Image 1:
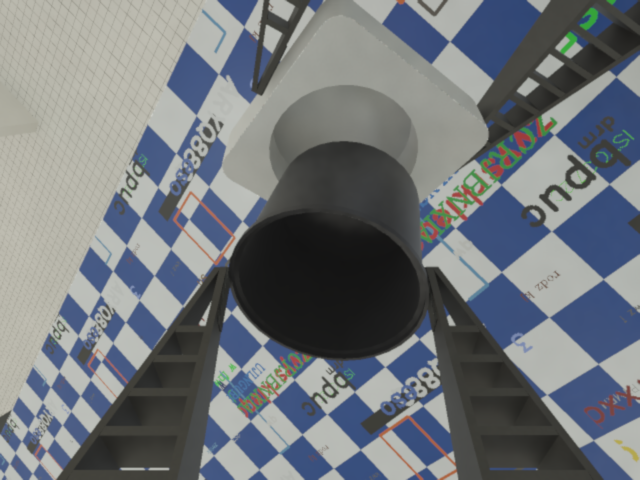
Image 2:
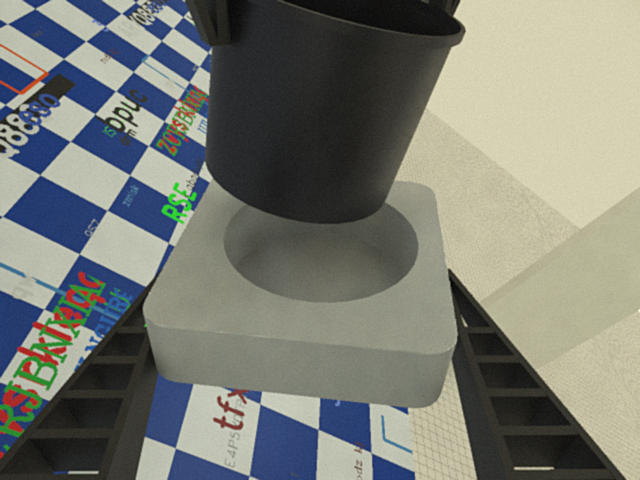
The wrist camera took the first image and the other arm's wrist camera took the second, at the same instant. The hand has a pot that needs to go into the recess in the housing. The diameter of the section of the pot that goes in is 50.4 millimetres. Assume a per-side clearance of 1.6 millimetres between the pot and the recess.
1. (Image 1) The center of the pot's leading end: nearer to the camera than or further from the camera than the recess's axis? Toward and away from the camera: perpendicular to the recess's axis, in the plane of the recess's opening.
Further
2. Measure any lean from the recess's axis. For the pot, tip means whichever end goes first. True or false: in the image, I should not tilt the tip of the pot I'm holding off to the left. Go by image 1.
False
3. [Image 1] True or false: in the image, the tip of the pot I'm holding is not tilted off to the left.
True
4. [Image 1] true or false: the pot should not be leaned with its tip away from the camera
true
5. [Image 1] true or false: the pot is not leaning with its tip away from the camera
false
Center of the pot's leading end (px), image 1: [347, 206]
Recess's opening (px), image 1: [343, 154]
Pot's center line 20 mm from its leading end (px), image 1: [338, 239]
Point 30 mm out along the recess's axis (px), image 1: [346, 206]
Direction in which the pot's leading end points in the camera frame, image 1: [0.18, -0.59, 0.79]
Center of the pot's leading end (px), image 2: [298, 169]
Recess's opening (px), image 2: [321, 235]
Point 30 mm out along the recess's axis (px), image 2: [326, 135]
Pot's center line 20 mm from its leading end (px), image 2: [315, 100]
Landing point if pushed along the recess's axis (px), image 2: [297, 215]
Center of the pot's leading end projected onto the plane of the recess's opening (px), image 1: [345, 180]
